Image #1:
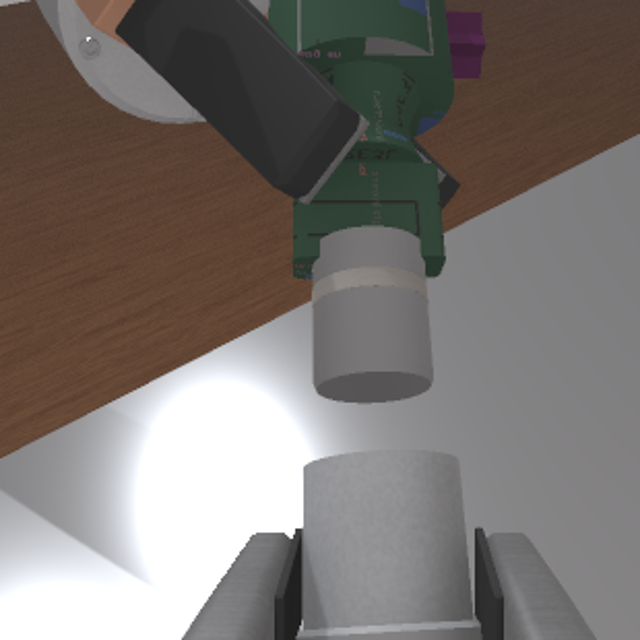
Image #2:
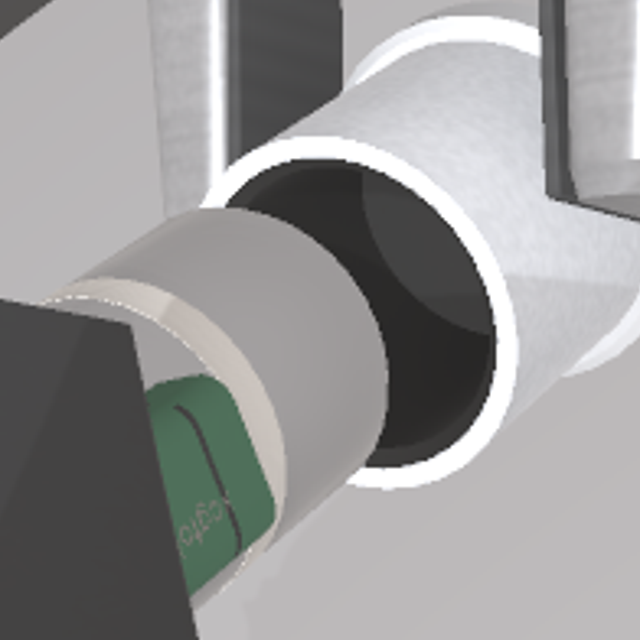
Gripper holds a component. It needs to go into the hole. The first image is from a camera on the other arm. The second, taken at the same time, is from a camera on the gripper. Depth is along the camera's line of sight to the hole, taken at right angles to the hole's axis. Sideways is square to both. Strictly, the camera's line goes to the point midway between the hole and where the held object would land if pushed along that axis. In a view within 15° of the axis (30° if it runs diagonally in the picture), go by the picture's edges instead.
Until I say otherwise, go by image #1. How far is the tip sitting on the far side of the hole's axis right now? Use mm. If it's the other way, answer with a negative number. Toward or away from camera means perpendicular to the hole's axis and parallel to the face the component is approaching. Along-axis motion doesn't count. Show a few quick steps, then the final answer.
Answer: Image #1: tip at (374, 388), hole at (381, 466)
Image #2: tip at (255, 349), hole at (346, 313)
Let g be the gap along the axis, d the offset away from image #1's camera, and s the offset to the right in image #1
s ≈ -0.5 mm
In image #1 it looks 11.5 mm out along the axis: 0.98 g - 0.18 d = 11.5
In image #2 it looks -1.6 mm across the axis (down is positive): 0.9 d - 0.43 s = -1.6
Solving: g = 11.4 mm, d = -2.0 mm
Answer: -2.0
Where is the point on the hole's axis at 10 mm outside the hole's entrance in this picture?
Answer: (377, 399)
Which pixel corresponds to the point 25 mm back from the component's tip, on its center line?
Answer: (367, 241)
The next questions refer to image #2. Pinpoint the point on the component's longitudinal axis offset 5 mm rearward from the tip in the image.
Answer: (213, 380)
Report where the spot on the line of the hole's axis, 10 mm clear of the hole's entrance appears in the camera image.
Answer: (268, 373)
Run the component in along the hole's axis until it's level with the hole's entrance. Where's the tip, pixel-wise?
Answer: (344, 282)
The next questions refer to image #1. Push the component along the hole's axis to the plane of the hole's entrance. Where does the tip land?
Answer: (377, 463)
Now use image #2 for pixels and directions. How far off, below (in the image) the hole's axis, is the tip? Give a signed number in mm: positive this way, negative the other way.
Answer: -1.6
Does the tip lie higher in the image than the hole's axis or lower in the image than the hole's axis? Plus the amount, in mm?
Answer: 1.6 mm higher
